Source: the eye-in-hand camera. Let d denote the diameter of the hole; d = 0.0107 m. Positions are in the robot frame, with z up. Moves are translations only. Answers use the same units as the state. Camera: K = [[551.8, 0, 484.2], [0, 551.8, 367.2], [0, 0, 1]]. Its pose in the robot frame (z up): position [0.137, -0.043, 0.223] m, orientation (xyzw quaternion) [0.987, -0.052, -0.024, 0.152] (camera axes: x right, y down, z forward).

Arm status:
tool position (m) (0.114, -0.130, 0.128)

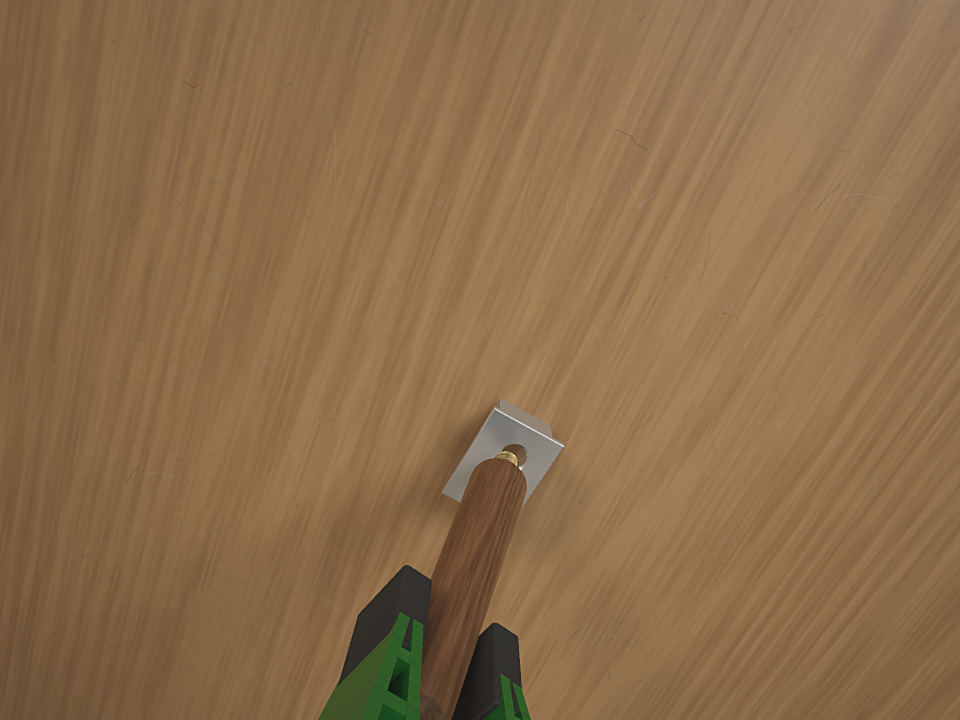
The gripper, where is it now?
(0.114, -0.130, 0.128)
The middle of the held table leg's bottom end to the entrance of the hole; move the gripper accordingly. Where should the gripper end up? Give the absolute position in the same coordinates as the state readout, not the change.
(0.117, -0.134, 0.116)
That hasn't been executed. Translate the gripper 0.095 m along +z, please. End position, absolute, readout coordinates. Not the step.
(0.114, -0.130, 0.223)
